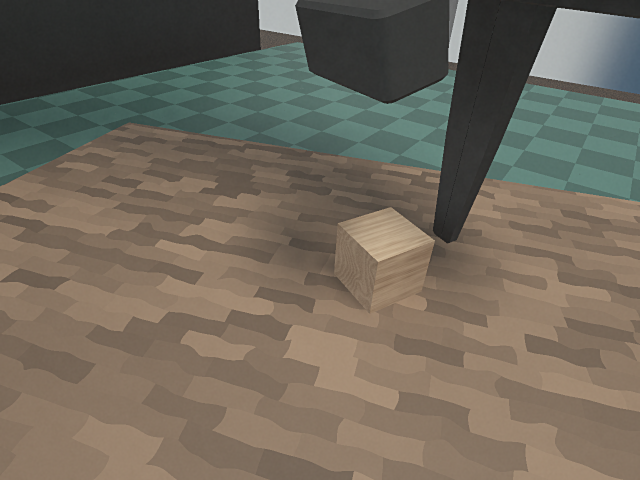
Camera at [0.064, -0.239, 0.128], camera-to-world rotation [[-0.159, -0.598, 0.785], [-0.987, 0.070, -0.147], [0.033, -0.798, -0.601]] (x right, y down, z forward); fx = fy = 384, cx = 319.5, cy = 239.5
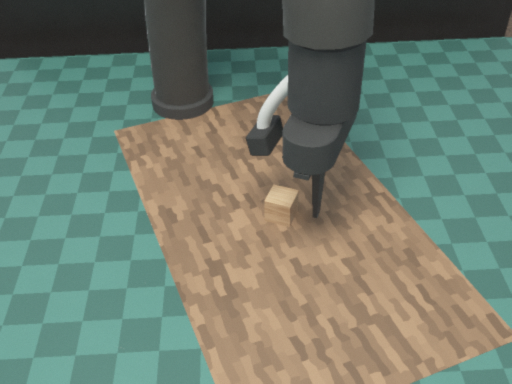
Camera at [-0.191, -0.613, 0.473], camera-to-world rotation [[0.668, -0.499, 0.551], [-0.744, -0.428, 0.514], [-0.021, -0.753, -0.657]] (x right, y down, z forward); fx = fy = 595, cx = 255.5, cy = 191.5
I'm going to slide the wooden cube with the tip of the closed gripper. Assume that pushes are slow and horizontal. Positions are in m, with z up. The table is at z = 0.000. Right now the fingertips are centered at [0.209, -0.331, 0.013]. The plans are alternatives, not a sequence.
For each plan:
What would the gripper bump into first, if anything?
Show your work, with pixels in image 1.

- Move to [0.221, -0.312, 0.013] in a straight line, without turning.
Path of the gripper's tip: [443, 237] to [400, 227]
Height above the table: 0.013 m to 0.013 m
Nothing is in the way.
Answer: Nothing

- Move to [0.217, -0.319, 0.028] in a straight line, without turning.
Path of the gripper's tip: [443, 237] to [422, 206]
Height above the table: 0.013 m to 0.028 m
Nothing is in the way.
Answer: Nothing

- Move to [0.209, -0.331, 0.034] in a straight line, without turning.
Path of the gripper's tip: [443, 237] to [453, 202]
Height above the table: 0.013 m to 0.034 m
Nothing is in the way.
Answer: Nothing
